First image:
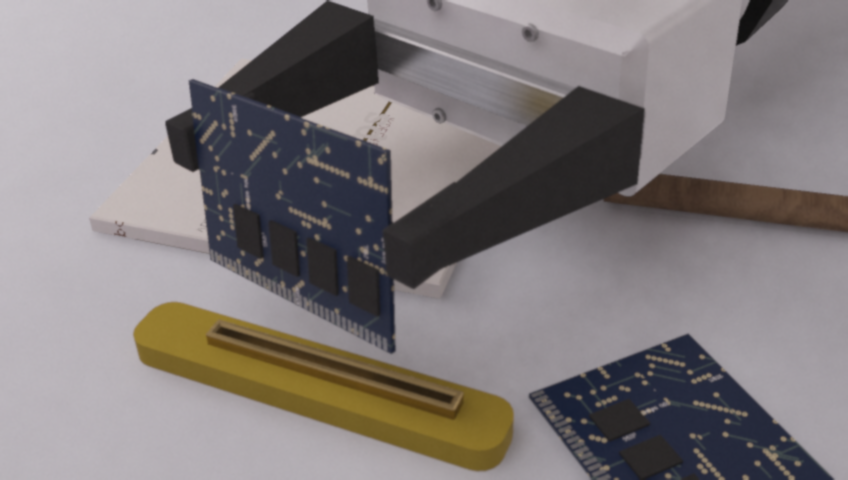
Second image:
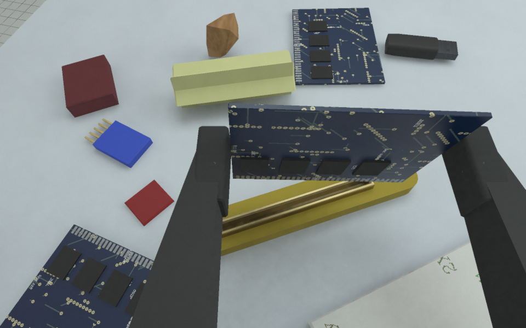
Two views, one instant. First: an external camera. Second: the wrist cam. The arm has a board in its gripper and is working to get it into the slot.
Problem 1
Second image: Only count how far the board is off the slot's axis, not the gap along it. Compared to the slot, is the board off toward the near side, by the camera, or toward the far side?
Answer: Toward the far side, 4 mm.

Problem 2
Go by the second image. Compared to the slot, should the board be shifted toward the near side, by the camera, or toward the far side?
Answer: Toward the near side, 4 mm.

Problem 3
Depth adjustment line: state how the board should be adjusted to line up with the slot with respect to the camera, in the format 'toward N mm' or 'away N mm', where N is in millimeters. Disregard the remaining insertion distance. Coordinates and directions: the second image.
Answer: toward 4 mm

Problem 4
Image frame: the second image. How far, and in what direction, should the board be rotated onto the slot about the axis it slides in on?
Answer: 18 degrees counterclockwise

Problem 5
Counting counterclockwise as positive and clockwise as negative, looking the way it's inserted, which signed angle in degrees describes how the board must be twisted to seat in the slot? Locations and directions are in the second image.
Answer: 18°

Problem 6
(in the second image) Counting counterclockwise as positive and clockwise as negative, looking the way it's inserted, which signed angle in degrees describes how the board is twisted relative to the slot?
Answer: -18°

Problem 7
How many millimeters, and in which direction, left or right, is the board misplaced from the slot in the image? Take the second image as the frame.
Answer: 7 mm, right

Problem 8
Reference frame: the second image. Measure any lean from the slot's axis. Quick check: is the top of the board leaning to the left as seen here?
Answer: No.

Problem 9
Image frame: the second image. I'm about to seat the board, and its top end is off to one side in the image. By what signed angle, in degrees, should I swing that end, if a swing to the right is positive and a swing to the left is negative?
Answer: -7°

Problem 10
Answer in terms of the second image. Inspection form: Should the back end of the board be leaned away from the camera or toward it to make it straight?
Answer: The back end should be leaned 6° away from the camera.
